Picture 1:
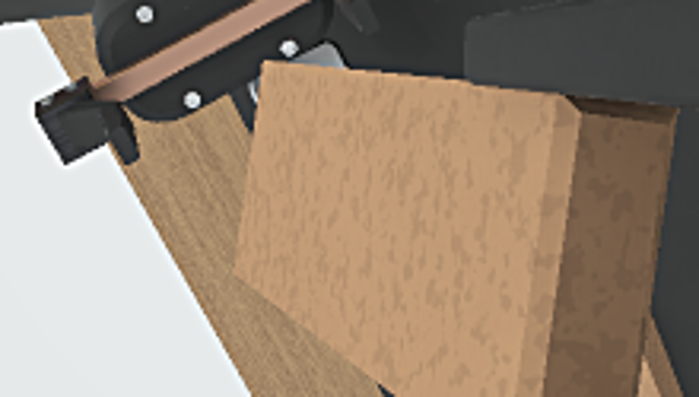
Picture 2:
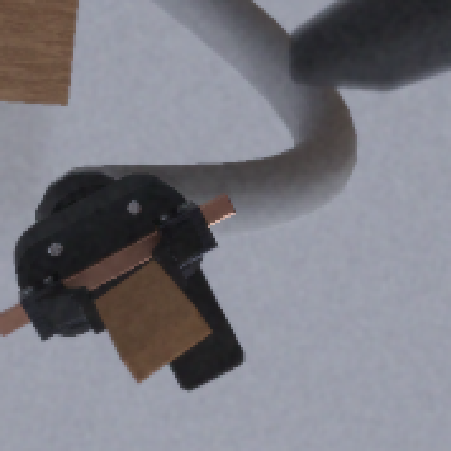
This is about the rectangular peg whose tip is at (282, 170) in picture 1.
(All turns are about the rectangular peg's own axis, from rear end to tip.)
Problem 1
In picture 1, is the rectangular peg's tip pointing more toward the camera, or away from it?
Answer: Away
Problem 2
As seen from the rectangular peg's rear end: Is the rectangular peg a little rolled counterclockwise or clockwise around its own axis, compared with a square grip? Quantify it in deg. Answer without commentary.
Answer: Clockwise, 7°
